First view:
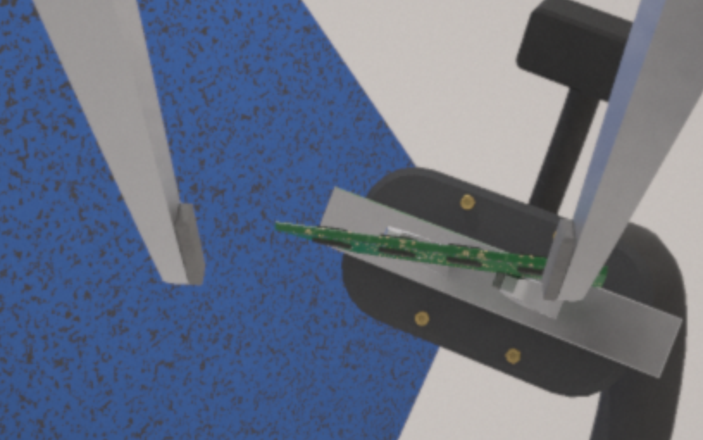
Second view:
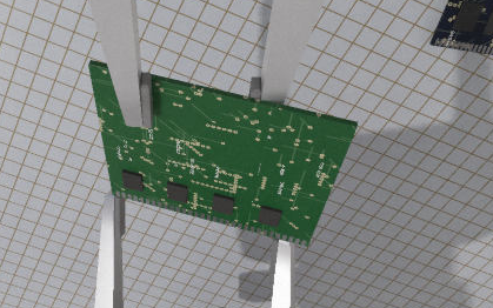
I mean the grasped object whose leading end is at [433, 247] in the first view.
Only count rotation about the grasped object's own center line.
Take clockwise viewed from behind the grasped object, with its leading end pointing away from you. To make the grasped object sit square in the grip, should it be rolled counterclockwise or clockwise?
counterclockwise
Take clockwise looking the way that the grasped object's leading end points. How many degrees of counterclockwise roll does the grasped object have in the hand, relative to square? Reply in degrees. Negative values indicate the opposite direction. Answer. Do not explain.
-13
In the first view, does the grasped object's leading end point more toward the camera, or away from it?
toward
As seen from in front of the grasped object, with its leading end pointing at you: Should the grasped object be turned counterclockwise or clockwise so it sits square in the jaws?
clockwise
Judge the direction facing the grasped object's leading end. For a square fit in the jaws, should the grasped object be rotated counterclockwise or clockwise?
clockwise
